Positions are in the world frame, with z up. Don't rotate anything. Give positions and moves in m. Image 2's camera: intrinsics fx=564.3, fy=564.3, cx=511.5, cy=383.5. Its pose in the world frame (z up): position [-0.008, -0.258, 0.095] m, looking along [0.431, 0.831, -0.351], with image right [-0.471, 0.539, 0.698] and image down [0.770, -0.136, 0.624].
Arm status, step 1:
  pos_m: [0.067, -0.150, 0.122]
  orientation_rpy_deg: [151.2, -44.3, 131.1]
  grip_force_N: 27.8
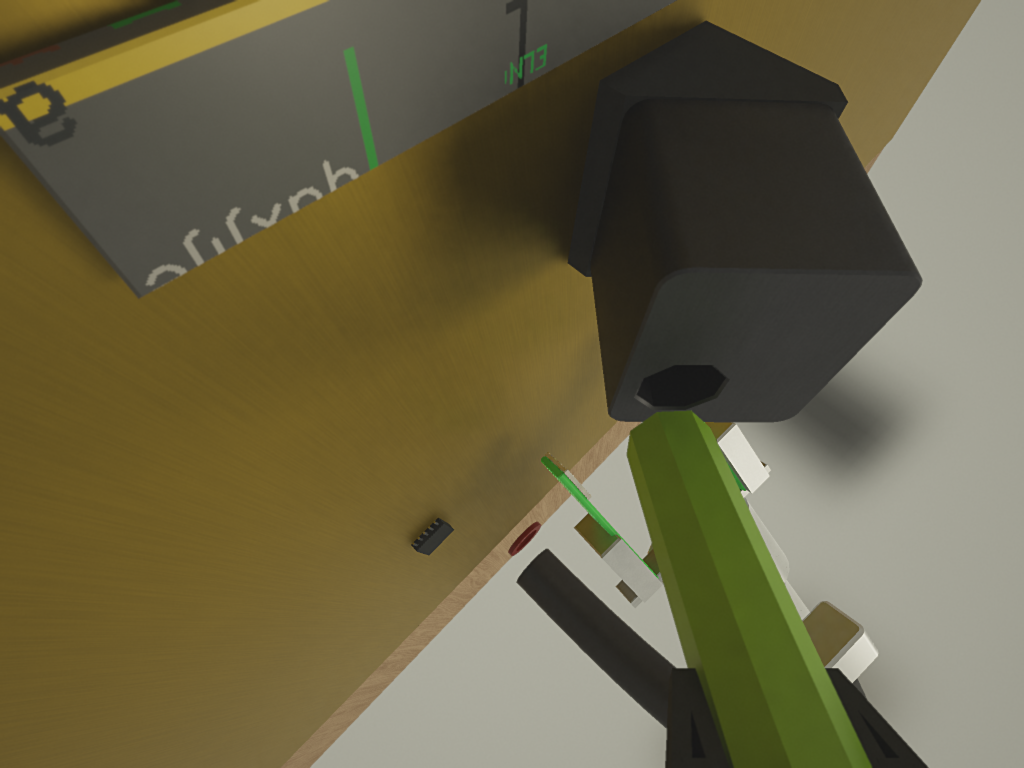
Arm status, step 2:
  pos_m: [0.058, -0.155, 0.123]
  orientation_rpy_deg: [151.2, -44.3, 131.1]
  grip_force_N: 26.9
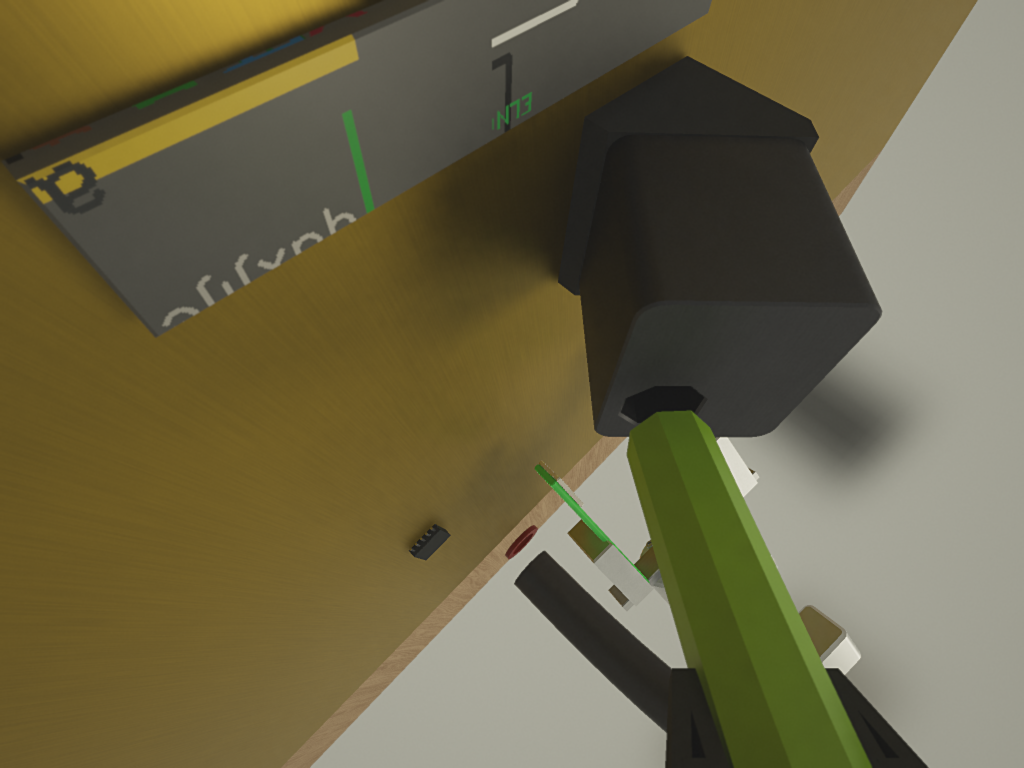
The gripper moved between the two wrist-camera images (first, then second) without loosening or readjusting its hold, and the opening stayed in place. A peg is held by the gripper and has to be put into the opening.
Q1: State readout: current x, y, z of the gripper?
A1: [0.058, -0.155, 0.123]
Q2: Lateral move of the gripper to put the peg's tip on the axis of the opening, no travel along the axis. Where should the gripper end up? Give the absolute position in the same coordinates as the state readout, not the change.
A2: [0.059, -0.153, 0.124]
